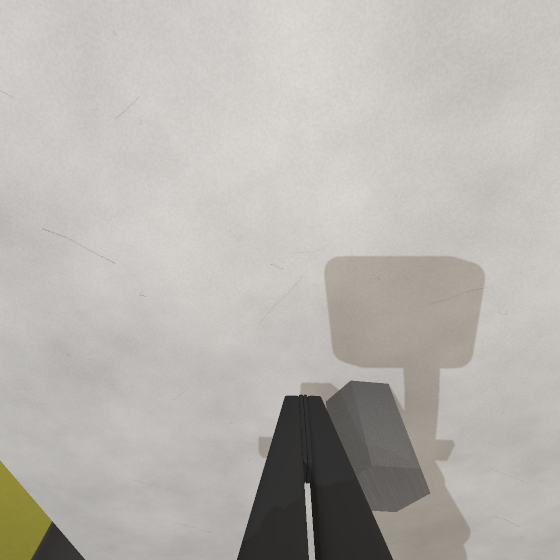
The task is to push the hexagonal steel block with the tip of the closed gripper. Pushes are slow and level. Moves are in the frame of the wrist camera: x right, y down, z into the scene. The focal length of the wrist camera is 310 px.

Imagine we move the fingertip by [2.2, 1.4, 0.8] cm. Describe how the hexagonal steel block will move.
It slides along with almost no turn.

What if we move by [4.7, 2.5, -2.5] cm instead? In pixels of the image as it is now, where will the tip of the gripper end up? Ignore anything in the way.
[454, 514]
